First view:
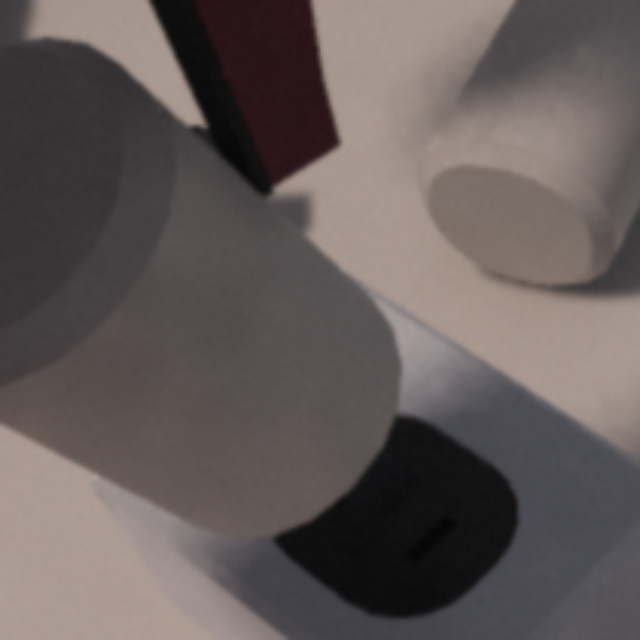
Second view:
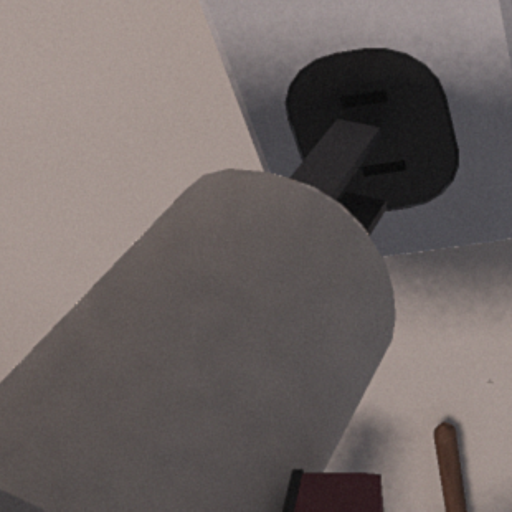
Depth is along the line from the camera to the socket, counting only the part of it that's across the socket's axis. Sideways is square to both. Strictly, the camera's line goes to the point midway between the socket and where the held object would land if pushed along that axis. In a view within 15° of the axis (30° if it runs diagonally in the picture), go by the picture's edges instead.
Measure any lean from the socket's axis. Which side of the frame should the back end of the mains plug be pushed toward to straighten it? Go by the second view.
Right
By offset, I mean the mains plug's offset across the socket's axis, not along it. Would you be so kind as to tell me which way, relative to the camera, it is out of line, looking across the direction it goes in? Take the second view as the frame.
Toward the camera
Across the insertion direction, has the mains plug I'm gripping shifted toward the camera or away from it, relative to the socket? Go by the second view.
It has shifted toward the camera.
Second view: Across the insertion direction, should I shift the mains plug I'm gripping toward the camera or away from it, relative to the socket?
I should shift it away from the camera.
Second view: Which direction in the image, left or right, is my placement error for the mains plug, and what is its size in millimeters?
Left, 0.7 mm
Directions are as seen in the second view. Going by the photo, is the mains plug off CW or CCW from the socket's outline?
It's off 10° CW.
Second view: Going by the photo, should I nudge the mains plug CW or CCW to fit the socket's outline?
Nudge it 10° CCW.
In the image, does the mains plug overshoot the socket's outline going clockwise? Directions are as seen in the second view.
Yes.
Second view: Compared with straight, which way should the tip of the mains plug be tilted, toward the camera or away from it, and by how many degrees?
Away from the camera, 5°
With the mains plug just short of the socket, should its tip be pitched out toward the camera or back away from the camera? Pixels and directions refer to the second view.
Back away from the camera
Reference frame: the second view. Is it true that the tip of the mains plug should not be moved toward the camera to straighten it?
Yes
